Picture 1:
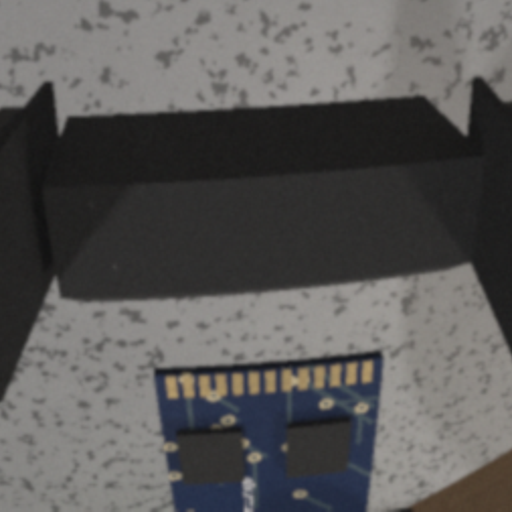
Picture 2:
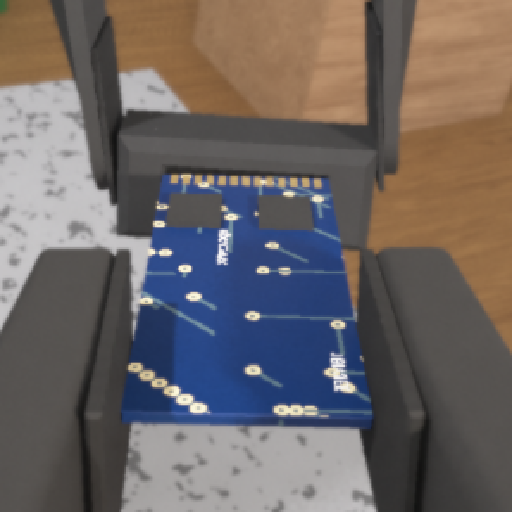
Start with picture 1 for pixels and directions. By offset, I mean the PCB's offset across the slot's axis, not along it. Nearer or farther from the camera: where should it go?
farther
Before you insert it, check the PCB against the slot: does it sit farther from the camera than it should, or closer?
Closer
